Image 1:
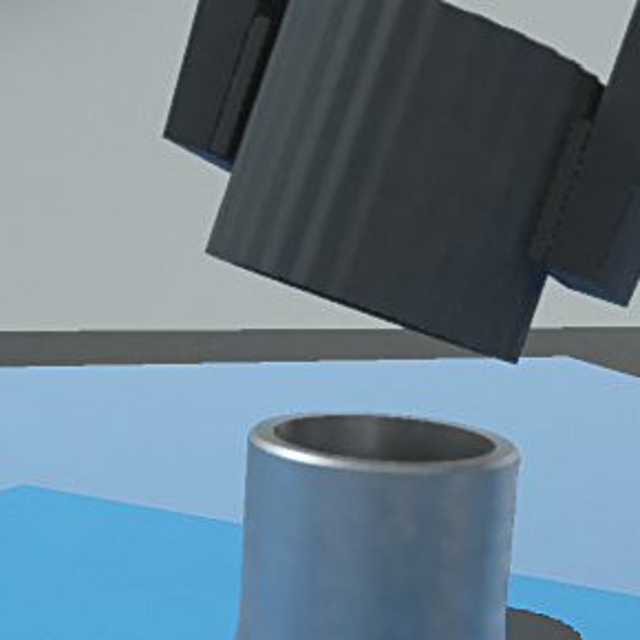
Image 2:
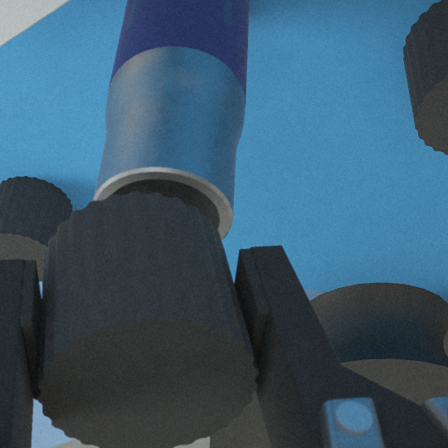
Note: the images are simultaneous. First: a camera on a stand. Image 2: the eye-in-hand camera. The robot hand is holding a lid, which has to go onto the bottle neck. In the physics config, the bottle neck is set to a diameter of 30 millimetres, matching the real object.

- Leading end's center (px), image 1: [362, 309]
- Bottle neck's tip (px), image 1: [385, 437]
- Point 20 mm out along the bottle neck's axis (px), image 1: [397, 255]
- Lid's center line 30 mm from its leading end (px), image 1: [452, 48]
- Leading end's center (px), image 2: [134, 265]
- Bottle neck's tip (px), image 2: [161, 218]
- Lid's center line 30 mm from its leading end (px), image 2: [148, 388]
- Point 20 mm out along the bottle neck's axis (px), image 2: [151, 298]
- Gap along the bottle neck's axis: 13.5 mm
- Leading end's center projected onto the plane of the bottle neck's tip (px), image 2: [142, 213]
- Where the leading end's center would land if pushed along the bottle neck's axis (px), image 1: [354, 430]
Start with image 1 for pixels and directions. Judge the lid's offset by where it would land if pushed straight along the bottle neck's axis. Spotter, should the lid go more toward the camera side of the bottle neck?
Yes
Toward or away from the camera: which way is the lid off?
Away from the camera
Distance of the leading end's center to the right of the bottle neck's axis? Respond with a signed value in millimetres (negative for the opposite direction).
-3.4
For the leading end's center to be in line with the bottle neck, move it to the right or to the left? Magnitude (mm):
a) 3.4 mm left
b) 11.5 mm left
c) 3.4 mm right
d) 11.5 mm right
c
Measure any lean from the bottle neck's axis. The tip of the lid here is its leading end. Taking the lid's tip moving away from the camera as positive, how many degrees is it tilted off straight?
-9°
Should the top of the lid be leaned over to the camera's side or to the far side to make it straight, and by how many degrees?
To the camera's side, 9 degrees.
